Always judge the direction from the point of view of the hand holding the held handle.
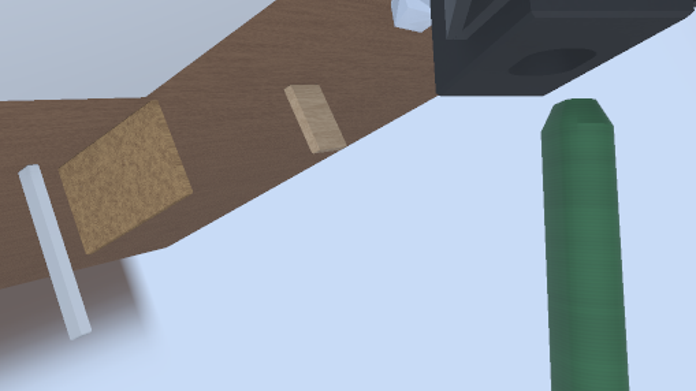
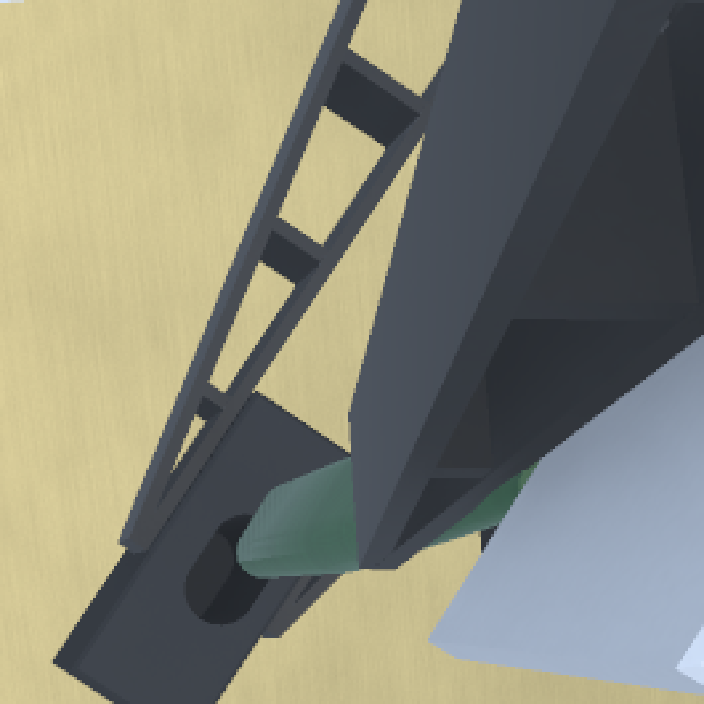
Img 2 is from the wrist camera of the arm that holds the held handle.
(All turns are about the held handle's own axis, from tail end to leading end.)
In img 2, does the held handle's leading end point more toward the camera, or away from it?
away
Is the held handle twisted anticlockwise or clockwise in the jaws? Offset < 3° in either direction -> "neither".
clockwise
